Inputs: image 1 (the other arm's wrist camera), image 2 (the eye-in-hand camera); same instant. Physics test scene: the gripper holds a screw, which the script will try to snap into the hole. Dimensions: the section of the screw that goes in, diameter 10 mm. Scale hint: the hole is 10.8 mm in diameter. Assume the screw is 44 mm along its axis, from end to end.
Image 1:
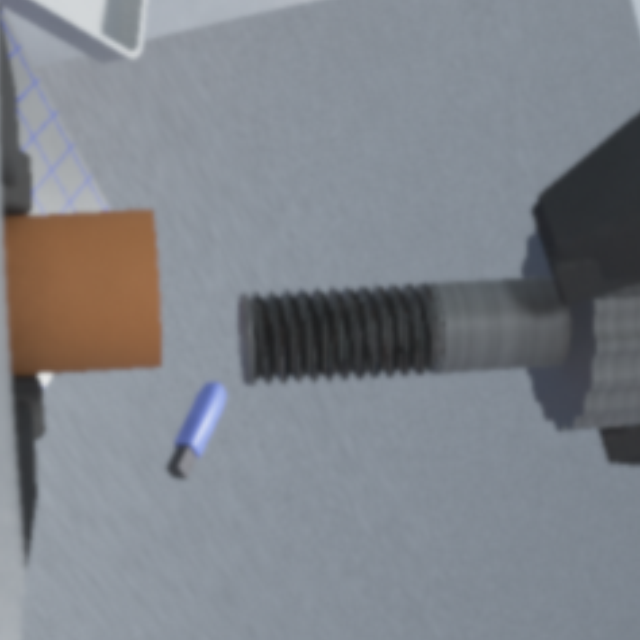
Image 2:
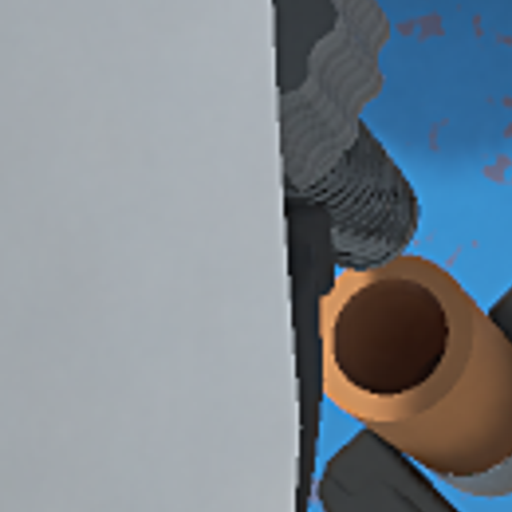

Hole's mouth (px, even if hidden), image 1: [156, 288]
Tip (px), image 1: [242, 339]
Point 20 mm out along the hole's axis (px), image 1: [358, 277]
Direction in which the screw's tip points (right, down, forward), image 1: [-0.99, 0.05, -0.14]
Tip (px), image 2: [365, 218]
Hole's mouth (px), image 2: [389, 336]
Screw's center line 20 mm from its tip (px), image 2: [288, 131]
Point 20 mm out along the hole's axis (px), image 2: [313, 266]
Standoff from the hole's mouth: 9 mm
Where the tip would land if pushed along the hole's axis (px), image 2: [395, 250]
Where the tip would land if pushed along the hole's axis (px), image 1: [157, 344]
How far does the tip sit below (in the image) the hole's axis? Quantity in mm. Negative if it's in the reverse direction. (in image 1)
+6
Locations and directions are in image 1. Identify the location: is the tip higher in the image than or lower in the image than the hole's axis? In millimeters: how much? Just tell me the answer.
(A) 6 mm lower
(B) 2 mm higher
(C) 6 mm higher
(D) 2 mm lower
A
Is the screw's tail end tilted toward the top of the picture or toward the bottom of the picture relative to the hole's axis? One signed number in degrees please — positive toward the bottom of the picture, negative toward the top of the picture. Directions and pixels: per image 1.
0
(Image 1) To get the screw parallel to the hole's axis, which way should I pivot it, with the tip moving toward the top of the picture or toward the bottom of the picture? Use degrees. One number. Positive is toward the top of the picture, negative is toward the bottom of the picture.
0
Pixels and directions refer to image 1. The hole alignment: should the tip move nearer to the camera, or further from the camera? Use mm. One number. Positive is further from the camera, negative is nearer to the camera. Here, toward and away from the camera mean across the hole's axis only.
-6
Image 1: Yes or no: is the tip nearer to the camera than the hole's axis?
No
